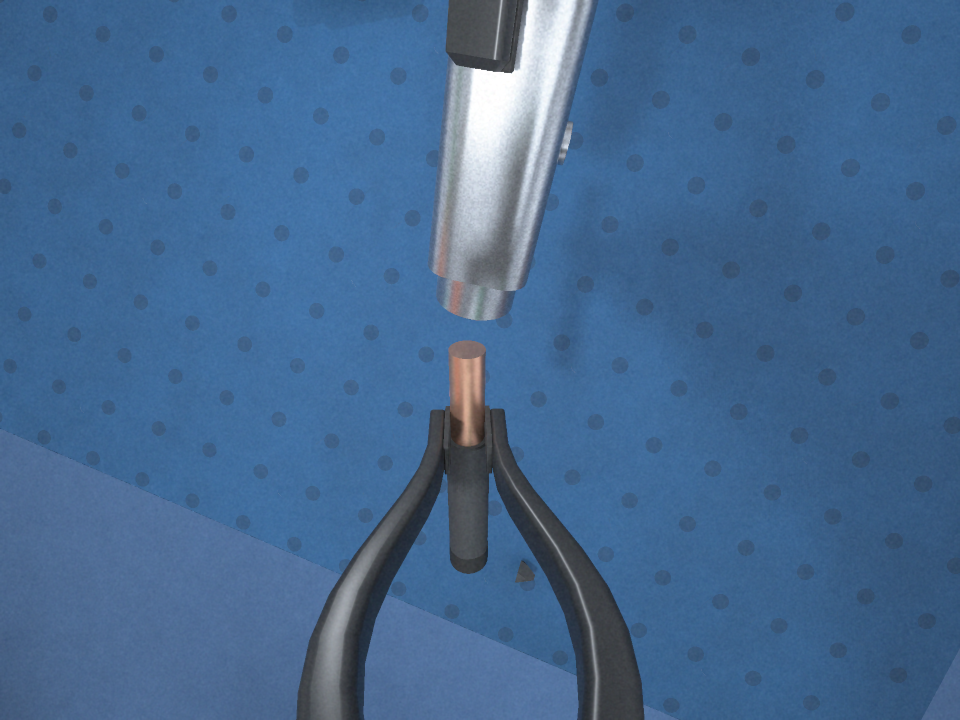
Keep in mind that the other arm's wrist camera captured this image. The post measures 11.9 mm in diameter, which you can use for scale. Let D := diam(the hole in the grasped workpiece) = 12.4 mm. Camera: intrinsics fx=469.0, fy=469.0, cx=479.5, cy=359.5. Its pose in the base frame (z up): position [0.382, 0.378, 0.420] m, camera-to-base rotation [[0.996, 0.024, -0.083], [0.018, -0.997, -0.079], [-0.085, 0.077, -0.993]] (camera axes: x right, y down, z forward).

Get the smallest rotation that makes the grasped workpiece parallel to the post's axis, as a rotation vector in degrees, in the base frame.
[-8, -4, 9]

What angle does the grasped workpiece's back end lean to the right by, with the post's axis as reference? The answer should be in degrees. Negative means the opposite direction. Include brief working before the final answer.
Leading end at x=474, y=298
50 mm back along its center line: x=505, y=123
If it were straight, that would be at x=474, y=116
The difference has a component of 30.0 px to the right
At about 4.04 px/mm, that's 30.0 / 4.04 = 7.4 mm
Its back end leans asin(7.4 / 50) = 9° that way, so its leading end points to the left
Final answer: 9

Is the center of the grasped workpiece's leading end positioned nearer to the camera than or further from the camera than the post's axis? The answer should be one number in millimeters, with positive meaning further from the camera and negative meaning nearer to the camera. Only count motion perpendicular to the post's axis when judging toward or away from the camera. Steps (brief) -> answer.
Leading end at x=474, y=298, post at x=467, y=349
Gap along the axis ≈ 15.5 mm
Pushed straight on, it lands at x=474, y=342
Its miss has a component of 6.7 px further from the camera
Scale that way ≈ 1.52 px/mm
Offset = 6.7 / 1.52 = 4.4 mm
Final answer: 4.4

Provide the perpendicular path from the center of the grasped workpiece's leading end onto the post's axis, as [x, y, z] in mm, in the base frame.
[-1.8, -2.0, 4.2]

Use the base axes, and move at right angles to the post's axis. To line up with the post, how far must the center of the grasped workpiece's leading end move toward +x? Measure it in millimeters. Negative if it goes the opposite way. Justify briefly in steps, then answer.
Move to the right ≈ -2.3 mm, along [0.99, 0.02, -0.10]
Move further from the camera ≈ -4.4 mm, along [-0.10, 0.44, -0.89]
x: -2.3 × 0.99 + -4.4 × -0.1 = -1.8 mm
Final answer: -1.8

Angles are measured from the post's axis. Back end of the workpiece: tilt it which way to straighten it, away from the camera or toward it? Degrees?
Away from the camera, 9°

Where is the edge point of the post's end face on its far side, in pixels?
x=467, y=340

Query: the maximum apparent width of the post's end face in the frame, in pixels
37 px

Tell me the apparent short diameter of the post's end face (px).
19 px

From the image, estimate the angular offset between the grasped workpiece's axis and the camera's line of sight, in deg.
58°

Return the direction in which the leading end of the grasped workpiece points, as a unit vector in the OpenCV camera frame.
[-0.16, 0.76, 0.63]
